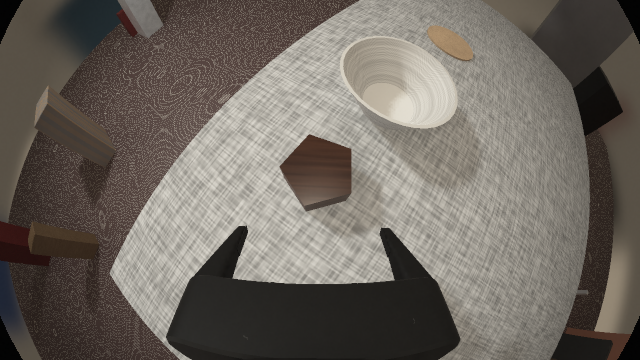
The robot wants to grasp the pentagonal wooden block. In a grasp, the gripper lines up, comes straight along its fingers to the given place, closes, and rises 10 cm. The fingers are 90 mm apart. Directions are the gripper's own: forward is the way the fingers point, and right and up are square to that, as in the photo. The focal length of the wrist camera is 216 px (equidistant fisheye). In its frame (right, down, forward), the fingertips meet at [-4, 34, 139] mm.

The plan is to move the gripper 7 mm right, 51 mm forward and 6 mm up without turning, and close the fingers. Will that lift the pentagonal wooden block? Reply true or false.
false

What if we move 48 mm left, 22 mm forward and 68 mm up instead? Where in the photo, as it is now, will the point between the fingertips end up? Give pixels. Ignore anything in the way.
[238, 119]

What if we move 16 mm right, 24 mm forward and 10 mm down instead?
[334, 219]

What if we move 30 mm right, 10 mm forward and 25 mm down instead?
[352, 245]

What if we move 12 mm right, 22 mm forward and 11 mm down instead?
[329, 222]

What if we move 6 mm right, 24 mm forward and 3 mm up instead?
[321, 206]

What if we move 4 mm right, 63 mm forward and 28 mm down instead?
[318, 209]

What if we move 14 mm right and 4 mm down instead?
[334, 235]

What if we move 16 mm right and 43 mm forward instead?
[333, 196]
